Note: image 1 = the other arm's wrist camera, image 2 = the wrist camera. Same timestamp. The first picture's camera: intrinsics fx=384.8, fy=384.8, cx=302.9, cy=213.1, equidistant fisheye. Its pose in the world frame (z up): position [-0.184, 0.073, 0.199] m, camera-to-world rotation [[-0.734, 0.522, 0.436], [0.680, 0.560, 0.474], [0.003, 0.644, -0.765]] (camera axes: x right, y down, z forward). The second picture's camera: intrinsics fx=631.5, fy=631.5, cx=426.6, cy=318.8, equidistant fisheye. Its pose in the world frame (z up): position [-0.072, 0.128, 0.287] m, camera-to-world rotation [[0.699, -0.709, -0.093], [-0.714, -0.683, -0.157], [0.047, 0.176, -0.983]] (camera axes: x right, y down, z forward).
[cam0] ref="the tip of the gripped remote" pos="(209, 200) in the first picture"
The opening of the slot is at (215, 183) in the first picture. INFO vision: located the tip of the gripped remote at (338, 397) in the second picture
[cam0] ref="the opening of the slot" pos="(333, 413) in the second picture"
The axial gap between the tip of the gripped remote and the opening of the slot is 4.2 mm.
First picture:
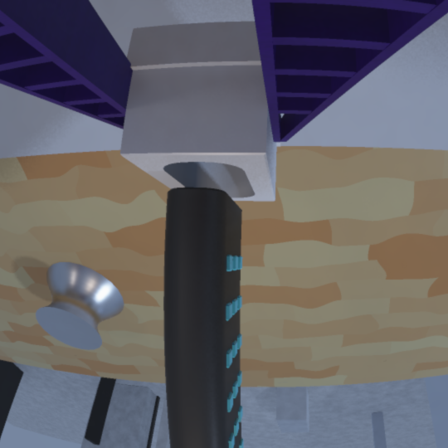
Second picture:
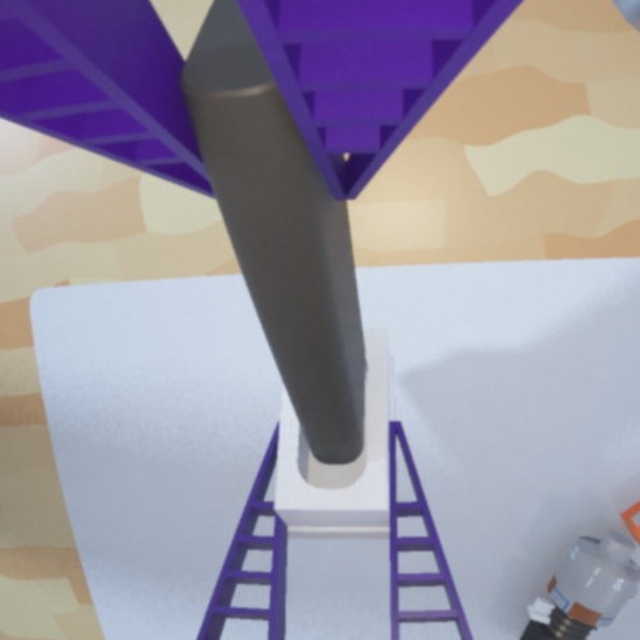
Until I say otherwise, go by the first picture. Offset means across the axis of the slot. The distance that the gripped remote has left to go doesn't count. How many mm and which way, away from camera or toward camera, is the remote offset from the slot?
3 mm away from the camera.
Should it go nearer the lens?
Yes
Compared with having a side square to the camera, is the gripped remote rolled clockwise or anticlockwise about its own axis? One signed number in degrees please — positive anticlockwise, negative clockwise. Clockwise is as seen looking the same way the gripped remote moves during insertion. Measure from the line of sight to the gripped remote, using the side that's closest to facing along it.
12
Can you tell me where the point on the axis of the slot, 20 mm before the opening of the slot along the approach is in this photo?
(212, 257)
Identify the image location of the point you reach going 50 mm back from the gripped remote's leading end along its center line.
(207, 377)
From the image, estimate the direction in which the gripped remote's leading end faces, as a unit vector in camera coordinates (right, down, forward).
[0.01, -0.99, 0.12]
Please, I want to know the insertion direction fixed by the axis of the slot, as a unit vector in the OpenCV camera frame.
[0.01, -0.99, 0.13]
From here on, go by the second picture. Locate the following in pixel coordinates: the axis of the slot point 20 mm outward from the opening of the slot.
(324, 381)
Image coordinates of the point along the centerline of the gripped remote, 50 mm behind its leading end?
(315, 296)
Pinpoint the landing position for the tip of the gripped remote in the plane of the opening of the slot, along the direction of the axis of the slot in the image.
(340, 403)
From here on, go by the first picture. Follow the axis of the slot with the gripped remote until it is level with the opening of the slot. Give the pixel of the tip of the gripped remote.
(210, 185)
